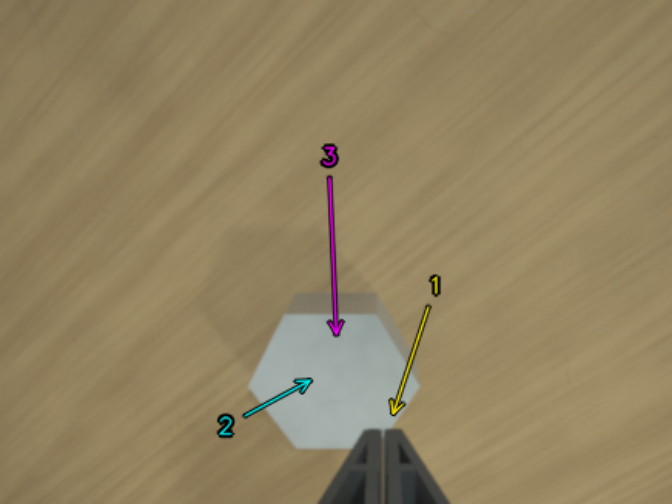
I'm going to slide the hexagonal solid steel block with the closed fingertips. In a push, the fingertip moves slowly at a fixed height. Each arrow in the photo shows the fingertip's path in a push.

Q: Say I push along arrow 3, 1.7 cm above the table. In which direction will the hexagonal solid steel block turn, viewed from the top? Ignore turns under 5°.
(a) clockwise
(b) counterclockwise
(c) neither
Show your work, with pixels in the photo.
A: The push goes from (329, 177) to (336, 334).
In the photo, it goes mostly down.
The center of mass is at (336, 371). Projected to the push's height, it's at (335, 375).
The push's line passes through the center of mass.
Pushing down, through the center of mass, slides it with almost no turn.
Answer: c
